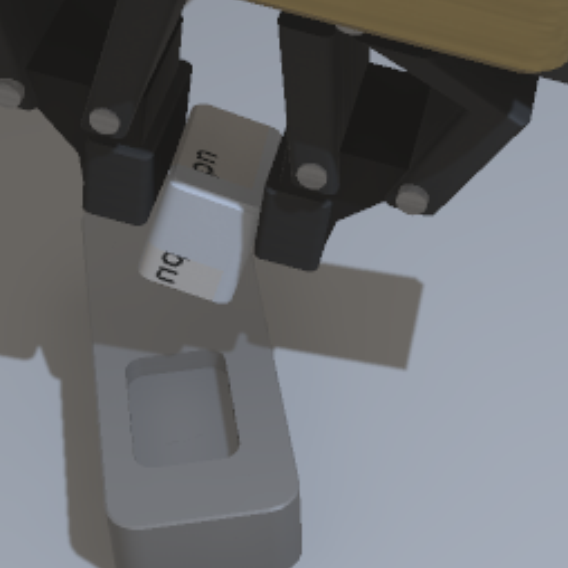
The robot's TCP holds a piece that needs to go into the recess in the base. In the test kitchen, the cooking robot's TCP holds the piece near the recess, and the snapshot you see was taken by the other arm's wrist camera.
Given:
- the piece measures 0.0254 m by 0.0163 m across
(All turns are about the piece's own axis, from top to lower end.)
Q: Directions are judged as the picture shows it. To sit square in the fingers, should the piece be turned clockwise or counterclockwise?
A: Clockwise
